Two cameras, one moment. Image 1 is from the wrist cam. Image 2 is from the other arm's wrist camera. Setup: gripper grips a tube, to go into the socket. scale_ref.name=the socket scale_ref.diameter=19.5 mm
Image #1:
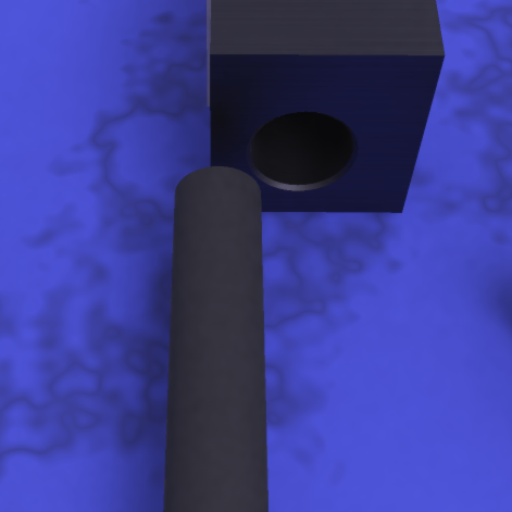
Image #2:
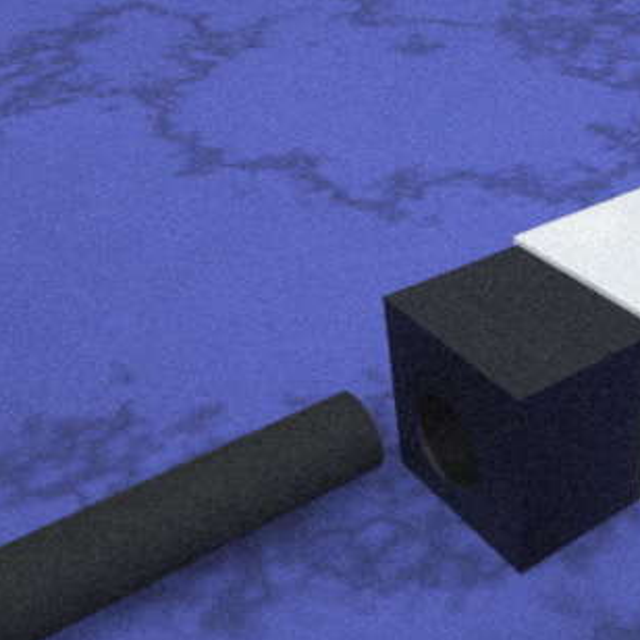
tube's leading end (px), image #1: (217, 196)
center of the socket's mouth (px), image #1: (301, 153)
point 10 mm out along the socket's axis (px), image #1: (303, 193)
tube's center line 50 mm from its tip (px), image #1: (216, 437)
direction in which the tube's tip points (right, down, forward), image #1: [0.01, -0.87, 0.49]
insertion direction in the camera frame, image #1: [0.02, -0.86, 0.50]
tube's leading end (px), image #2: (360, 429)
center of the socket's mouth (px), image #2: (445, 442)
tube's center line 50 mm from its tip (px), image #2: (95, 557)
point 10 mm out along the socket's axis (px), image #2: (399, 466)
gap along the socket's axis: 8.7 mm
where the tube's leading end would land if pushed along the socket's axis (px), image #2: (399, 411)
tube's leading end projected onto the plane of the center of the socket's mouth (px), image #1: (218, 161)
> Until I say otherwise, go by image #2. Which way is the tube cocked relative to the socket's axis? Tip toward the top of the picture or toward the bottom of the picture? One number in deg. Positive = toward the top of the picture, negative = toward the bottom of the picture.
0.7
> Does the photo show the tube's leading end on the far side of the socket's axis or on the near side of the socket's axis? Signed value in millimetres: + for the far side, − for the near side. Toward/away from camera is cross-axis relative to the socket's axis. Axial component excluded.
13.0
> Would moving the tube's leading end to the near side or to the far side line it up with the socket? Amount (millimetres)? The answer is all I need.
near side, 13.0 mm
